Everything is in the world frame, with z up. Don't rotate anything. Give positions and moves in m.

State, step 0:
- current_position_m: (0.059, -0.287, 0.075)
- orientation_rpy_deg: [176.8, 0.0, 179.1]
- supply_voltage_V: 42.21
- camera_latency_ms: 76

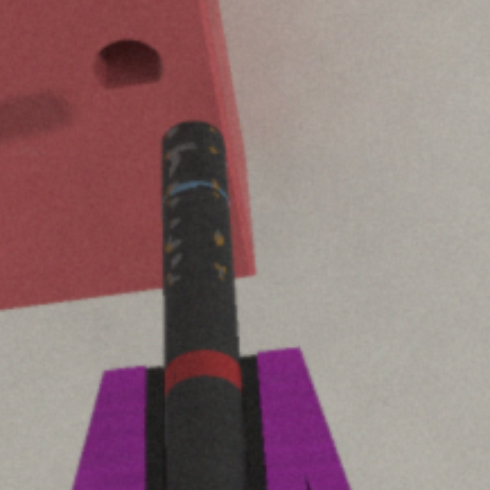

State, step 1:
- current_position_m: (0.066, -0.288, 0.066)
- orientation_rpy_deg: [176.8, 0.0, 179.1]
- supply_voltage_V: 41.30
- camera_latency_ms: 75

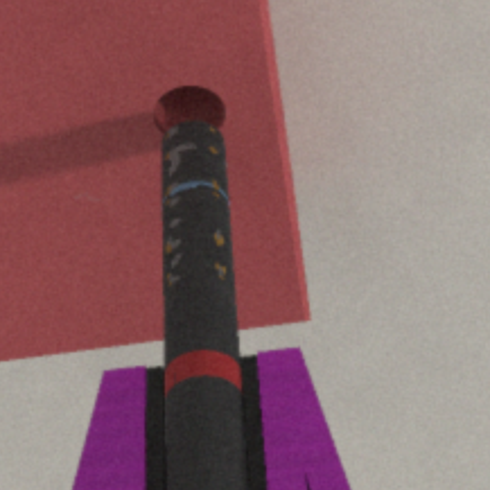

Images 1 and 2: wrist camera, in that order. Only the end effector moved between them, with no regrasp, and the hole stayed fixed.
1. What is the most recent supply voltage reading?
41.30 V

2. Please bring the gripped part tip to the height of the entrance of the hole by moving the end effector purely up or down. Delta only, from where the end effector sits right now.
(0.000, 0.000, -0.004)

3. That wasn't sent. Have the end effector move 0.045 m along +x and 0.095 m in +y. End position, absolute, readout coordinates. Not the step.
(0.111, -0.193, 0.066)
